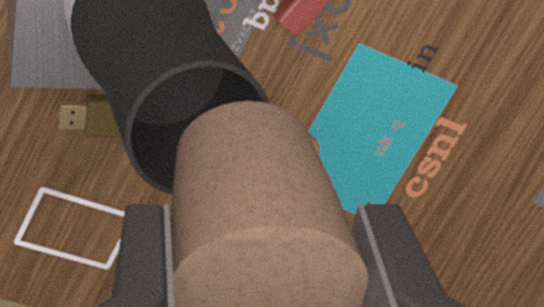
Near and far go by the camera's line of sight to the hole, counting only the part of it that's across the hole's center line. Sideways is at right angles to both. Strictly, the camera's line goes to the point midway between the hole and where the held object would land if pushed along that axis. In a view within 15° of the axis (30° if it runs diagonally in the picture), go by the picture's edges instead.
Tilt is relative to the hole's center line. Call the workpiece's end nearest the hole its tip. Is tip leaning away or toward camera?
toward
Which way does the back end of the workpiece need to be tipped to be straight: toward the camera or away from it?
The back end needs to be tipped toward the camera.
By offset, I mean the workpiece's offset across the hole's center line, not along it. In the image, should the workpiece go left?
Yes
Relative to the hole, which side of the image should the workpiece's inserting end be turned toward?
Left
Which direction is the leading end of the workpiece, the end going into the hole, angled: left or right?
right
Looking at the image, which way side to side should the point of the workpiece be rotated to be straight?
Left
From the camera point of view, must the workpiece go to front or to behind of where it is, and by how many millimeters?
To behind, 1.5 mm
